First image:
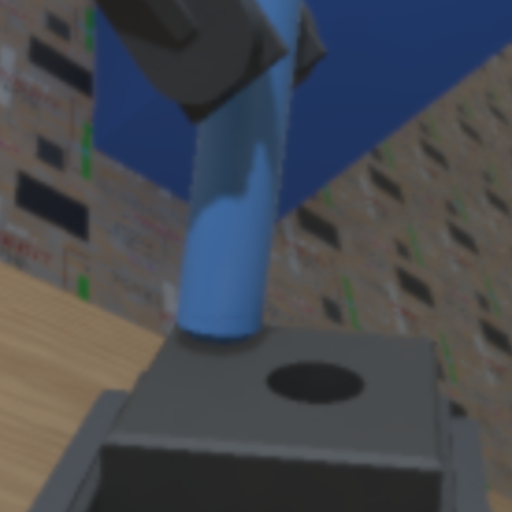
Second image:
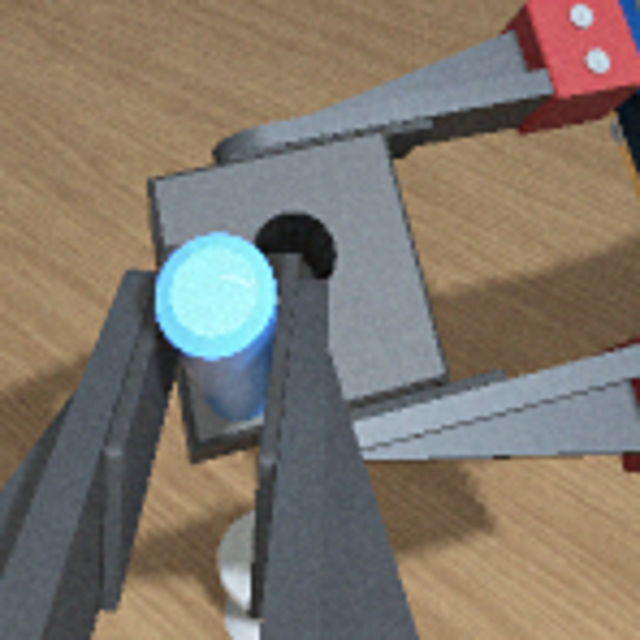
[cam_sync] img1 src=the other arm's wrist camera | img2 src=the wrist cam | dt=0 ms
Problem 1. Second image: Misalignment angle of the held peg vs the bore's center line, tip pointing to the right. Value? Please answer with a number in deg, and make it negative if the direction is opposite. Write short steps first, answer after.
Tip at [242, 376]
50 mm back along its center line: [217, 300]
If it were straight, that would be at [270, 306]
The difference has a component of 53.6 px to the left
At about 10.59 px/mm, that's 53.6 / 10.59 = 5.1 mm
Its back end leans asin(5.1 / 50) = 6° that way, so its tip points to the right
So: +6
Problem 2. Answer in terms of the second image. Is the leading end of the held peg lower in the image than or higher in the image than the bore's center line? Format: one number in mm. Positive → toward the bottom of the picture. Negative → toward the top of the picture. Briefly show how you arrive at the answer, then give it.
Tip at [242, 376], bore at [293, 255]
Gap along the axis ≈ 0.9 mm
Pushed straight in, it lands at [242, 376]
Its miss has a component of 123.2 px toward the bottom of the picture
Scale that way ≈ 7.87 px/mm
Offset = 123.2 / 7.87 = 15.7 mm
So: +15.7
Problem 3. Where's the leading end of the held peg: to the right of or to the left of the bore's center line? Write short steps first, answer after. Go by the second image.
Tip at [242, 376], bore at [293, 255]
Gap along the axis ≈ 0.9 mm
Pushed straight in, it lands at [242, 376]
Its miss has a component of 45.4 px to the left
Scale that way ≈ 7.49 px/mm
Offset = 45.4 / 7.49 = 6.1 mm
So: left
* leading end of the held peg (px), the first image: [217, 334]
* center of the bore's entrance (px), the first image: [315, 381]
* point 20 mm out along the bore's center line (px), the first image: [328, 218]
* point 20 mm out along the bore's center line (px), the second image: [307, 220]
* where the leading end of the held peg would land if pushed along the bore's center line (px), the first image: [217, 341]
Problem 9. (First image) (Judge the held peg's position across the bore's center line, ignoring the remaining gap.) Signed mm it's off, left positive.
12.4 mm
